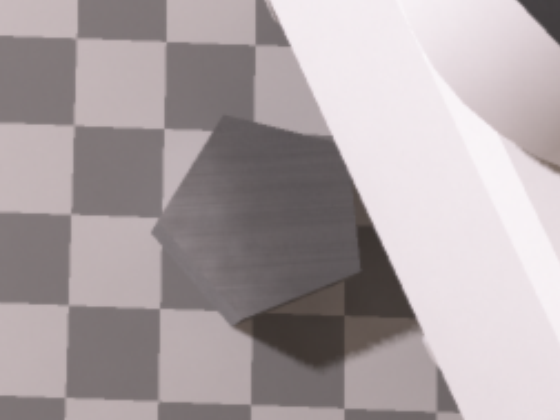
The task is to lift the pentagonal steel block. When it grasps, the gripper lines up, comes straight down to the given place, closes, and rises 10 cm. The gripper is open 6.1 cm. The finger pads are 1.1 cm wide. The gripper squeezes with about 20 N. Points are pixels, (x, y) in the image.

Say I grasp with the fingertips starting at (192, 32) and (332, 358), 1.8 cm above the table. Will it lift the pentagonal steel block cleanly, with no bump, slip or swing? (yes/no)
no
